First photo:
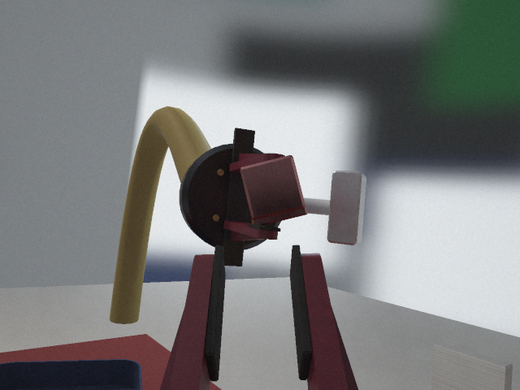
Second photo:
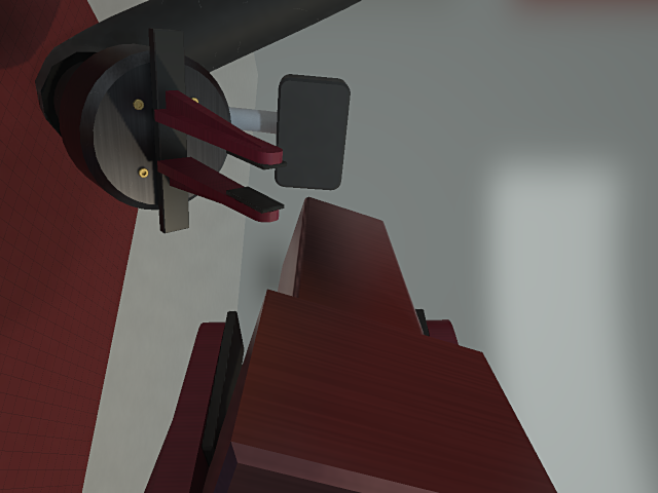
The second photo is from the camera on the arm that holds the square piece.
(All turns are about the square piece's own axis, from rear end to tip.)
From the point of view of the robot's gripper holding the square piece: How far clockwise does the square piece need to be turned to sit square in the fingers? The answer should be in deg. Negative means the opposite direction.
-19

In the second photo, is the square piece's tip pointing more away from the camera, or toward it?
away
